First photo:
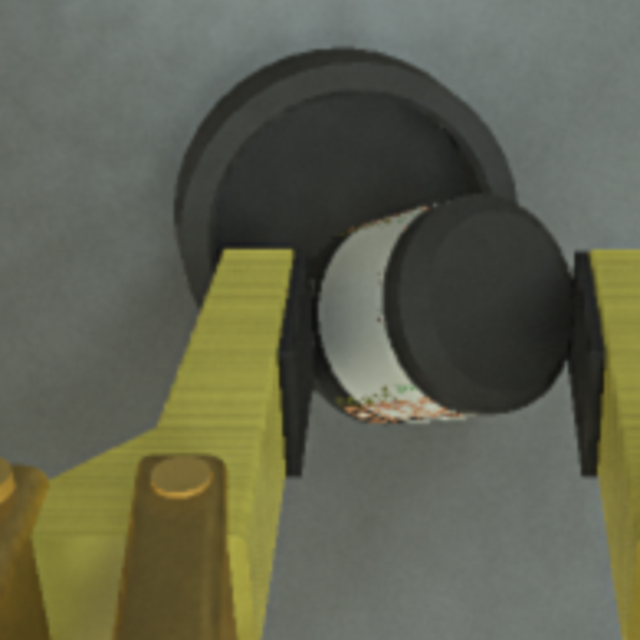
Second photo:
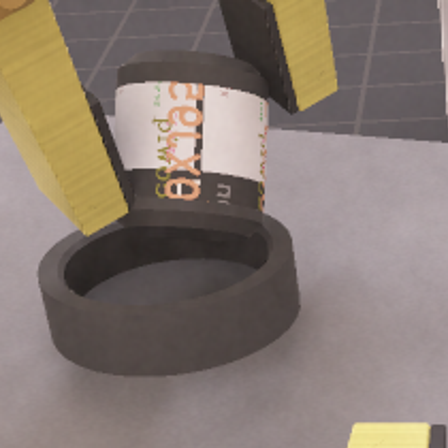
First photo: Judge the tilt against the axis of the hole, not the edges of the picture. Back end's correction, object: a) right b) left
b

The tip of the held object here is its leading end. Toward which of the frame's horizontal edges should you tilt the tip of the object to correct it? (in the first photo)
Toward the top edge

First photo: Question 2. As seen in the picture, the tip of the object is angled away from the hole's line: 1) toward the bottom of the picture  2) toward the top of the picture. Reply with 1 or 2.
1

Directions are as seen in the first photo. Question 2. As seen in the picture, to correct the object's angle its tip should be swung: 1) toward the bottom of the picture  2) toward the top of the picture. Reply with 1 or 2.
2

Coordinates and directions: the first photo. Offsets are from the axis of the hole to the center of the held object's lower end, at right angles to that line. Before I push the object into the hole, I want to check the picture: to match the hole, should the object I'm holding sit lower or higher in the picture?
higher

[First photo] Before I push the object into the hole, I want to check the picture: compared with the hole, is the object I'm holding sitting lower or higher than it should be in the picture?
lower
